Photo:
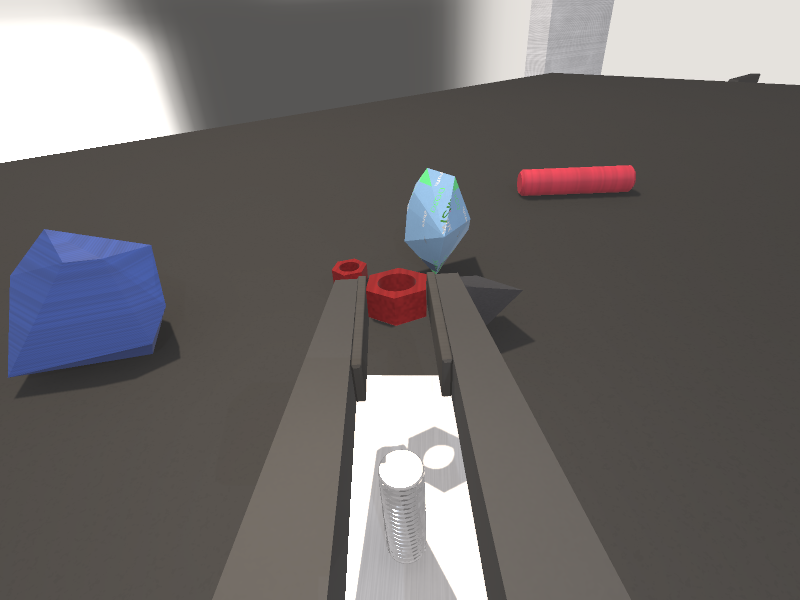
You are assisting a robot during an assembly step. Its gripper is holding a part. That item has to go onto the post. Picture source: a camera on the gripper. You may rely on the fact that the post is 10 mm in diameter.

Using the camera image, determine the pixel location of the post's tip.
(400, 468)
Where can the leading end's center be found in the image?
(398, 308)
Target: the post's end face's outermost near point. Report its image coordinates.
(402, 489)
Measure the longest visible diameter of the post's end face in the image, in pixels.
46 px
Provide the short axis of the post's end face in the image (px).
40 px
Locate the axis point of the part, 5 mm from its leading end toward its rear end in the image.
(397, 293)
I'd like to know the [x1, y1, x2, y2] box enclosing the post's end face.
[378, 449, 423, 489]
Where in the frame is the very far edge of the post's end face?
(399, 448)
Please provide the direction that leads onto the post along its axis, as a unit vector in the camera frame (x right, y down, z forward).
[0.05, 0.84, 0.54]
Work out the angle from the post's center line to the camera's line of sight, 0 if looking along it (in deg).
35.8°
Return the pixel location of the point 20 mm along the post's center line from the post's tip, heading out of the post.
(395, 399)
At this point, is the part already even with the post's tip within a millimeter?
No
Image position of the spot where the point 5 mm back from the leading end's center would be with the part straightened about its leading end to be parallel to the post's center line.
(397, 293)
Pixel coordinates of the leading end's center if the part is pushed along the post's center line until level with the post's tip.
(400, 337)
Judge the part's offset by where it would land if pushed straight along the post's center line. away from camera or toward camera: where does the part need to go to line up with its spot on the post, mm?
toward camera, 44 mm
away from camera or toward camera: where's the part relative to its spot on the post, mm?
away from camera, 44 mm
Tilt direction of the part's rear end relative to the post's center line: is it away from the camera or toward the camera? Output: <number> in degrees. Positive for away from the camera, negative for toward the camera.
3.6
